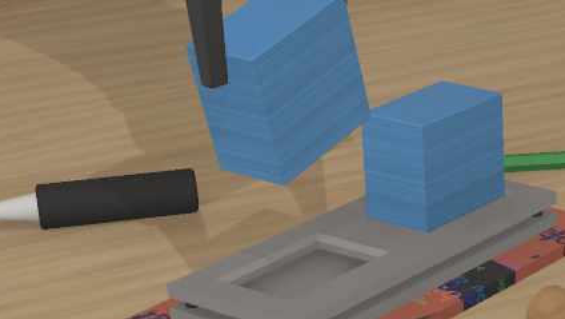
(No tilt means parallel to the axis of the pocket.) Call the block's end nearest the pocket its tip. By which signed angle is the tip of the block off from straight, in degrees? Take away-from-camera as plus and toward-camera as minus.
+11°

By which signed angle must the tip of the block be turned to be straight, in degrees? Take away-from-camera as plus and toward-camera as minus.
-11°

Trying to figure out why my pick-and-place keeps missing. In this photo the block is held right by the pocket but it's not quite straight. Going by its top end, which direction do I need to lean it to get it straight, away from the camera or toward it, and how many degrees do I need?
Away from the camera, 11°

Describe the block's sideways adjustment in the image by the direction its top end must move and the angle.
Right, 9°

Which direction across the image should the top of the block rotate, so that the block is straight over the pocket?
Right

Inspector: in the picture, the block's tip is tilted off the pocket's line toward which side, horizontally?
Right

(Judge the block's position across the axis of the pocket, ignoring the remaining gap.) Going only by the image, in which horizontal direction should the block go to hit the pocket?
Leftward

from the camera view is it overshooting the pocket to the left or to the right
to the right
